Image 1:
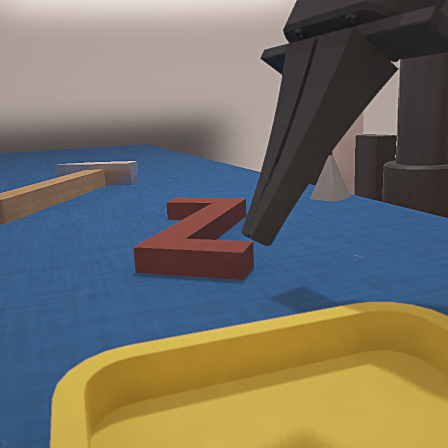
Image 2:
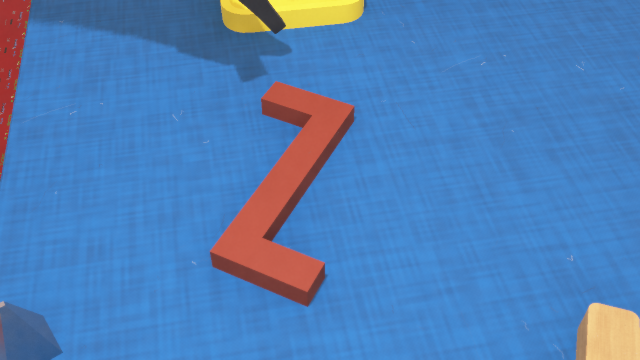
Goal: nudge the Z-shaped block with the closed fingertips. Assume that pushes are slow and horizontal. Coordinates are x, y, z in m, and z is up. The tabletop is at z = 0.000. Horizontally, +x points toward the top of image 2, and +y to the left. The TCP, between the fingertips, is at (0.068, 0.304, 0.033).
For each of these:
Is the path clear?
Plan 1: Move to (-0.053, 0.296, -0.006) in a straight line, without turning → No
